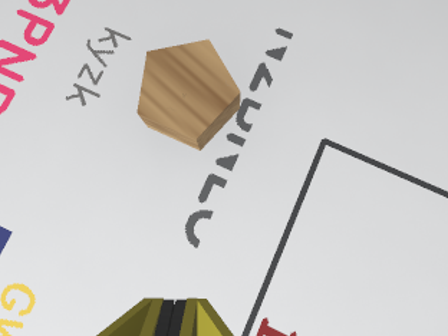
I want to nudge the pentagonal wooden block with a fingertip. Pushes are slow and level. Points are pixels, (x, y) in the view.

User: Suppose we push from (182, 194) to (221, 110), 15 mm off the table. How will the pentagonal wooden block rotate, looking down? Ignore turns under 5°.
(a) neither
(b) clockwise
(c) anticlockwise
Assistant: c
